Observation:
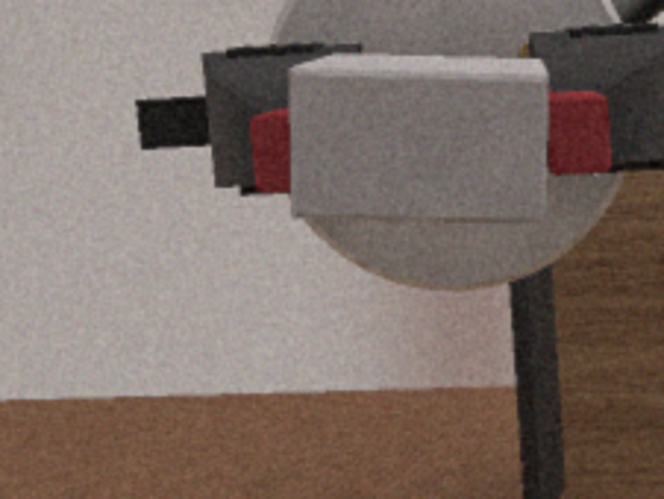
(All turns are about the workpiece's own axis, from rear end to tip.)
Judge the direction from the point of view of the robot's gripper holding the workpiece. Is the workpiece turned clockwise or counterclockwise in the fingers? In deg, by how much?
Counterclockwise, 5°
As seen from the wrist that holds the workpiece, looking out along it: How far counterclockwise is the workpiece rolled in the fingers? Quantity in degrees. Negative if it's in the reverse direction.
5
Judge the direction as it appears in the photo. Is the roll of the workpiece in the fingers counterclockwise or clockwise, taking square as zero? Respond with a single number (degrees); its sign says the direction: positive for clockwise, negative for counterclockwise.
5
